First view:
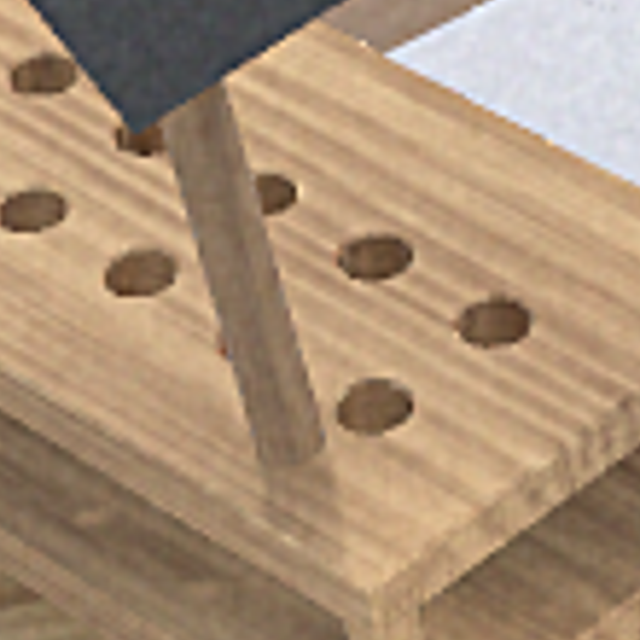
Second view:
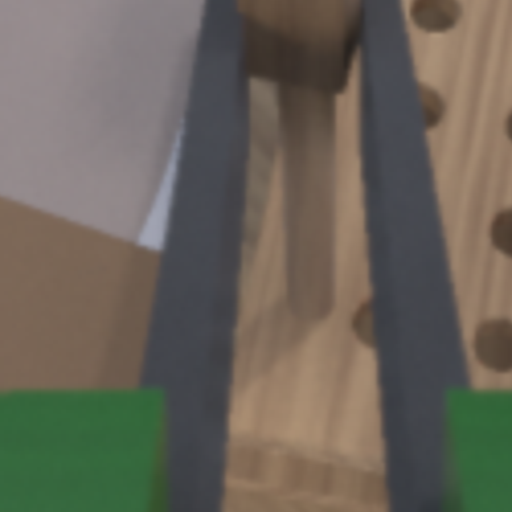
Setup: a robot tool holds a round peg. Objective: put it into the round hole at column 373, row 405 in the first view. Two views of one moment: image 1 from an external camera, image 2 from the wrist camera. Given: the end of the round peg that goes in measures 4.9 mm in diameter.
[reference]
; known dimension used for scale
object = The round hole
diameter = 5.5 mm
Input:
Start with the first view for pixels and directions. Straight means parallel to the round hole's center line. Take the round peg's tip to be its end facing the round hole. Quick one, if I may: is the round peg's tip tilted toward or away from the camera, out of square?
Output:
Toward

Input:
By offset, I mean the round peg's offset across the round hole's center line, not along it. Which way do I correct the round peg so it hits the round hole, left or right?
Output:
right

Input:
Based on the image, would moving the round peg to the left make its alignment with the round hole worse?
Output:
Yes

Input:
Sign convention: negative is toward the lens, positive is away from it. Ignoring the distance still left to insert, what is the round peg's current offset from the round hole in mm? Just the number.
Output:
-3.9

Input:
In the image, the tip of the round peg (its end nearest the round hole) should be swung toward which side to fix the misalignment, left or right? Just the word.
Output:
left
